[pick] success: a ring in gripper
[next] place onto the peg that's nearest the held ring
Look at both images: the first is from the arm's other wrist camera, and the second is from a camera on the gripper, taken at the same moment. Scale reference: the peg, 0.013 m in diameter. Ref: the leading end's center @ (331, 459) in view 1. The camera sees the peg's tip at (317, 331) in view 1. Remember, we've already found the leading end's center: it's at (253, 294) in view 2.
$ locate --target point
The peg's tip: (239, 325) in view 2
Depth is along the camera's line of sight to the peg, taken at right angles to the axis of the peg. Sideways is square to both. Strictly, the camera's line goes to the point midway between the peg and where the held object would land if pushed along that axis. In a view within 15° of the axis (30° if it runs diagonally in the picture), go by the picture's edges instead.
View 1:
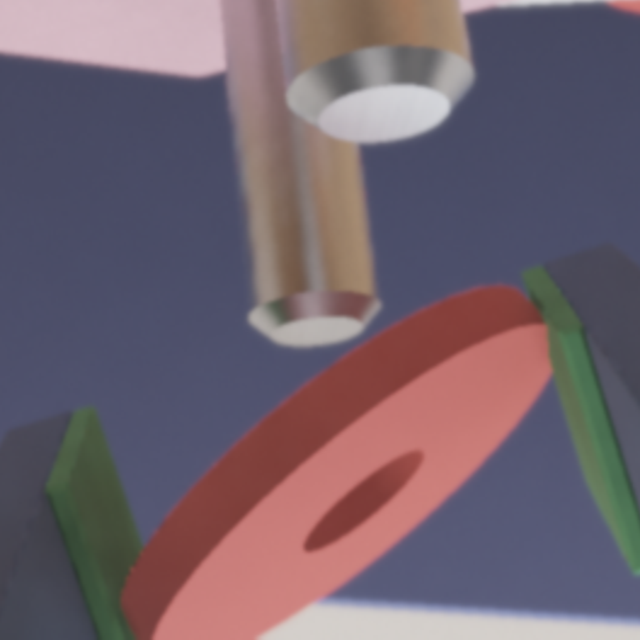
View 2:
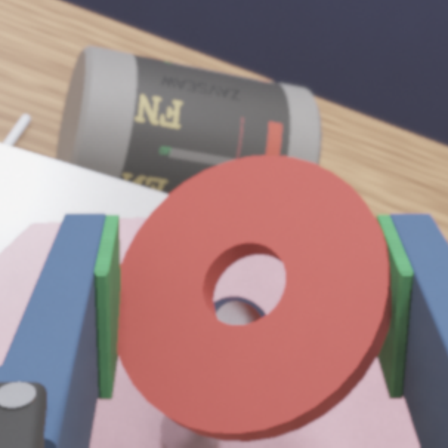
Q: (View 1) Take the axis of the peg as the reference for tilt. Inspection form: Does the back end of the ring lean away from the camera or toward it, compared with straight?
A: The back end leans 5° toward the camera.
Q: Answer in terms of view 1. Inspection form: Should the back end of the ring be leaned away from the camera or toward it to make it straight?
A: The back end should be leaned 5° away from the camera.
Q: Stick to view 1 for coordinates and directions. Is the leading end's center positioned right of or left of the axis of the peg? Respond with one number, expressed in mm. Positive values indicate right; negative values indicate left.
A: 0
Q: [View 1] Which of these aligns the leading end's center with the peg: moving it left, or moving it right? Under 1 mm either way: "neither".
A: neither
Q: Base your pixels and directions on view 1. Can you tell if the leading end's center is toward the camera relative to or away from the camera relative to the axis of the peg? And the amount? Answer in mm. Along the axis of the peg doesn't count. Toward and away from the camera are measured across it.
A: 0 mm
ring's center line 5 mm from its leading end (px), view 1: (364, 501)
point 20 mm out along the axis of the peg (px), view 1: (341, 541)
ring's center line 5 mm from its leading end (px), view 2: (243, 282)
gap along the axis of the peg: 12 mm
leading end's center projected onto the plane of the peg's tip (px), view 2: (239, 325)
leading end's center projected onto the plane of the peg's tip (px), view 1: (317, 331)
